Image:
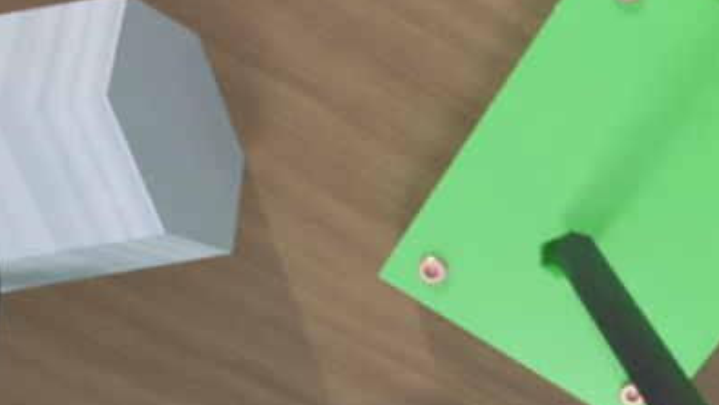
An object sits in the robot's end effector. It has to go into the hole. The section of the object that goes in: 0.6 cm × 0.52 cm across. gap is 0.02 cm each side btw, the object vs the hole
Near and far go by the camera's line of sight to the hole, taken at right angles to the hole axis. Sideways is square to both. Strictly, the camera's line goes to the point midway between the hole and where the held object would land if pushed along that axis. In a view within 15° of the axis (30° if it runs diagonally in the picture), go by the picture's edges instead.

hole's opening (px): (561, 258)
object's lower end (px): (572, 248)
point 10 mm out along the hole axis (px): (552, 286)
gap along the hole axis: 2.0 mm
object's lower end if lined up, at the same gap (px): (559, 263)
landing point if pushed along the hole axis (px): (574, 243)
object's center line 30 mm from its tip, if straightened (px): (545, 341)

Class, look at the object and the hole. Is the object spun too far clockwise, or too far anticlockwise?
anticlockwise

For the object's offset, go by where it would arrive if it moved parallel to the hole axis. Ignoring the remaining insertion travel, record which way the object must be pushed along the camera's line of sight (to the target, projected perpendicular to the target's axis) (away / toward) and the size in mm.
Away, 2.7 mm

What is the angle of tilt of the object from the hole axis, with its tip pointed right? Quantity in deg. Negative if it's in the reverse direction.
-22

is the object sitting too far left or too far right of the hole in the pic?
too far right
